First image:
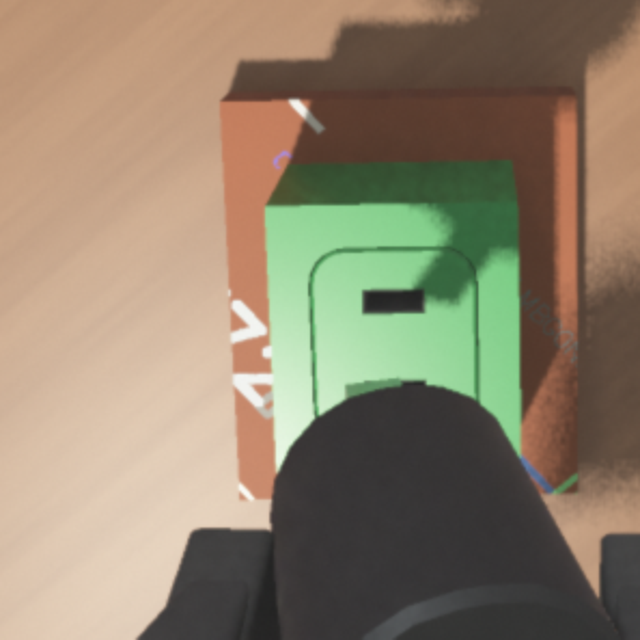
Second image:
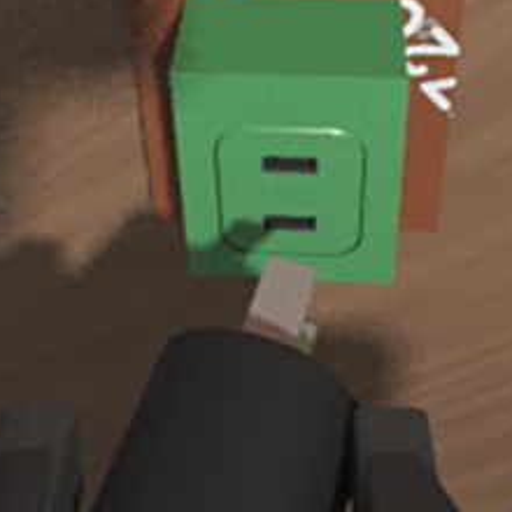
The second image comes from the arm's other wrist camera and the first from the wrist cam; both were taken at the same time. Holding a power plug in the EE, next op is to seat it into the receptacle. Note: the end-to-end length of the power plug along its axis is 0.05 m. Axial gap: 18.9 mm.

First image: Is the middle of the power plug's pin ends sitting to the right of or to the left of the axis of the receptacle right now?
left
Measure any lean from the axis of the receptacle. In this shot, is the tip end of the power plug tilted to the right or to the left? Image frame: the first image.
It's tilted to the left.
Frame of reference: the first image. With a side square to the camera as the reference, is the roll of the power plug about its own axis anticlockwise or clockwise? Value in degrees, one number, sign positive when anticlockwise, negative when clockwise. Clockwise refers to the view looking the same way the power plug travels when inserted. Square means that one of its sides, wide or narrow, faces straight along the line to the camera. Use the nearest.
-15
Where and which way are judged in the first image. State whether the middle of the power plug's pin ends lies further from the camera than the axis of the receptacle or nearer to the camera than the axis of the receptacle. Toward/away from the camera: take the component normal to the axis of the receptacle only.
further
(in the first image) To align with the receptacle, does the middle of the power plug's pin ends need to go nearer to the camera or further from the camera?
nearer
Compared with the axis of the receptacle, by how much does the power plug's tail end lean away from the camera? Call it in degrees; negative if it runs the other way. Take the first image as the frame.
-4
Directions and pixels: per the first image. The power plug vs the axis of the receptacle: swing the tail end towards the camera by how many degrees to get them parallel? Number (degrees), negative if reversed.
-4
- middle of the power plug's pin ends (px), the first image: x=373, y=438
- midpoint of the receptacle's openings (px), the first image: x=394, y=347
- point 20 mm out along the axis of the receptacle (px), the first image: x=384, y=426
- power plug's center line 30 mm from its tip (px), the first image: x=425, y=599
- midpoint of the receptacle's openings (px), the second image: x=289, y=195
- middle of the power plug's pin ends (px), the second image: x=294, y=292
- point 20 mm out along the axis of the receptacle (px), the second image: x=283, y=309
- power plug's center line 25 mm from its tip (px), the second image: x=234, y=476
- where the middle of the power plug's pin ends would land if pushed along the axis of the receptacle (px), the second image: x=298, y=185
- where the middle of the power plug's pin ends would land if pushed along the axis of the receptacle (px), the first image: x=385, y=362
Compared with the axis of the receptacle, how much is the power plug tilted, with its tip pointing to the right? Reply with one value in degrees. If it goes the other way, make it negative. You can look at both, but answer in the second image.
14
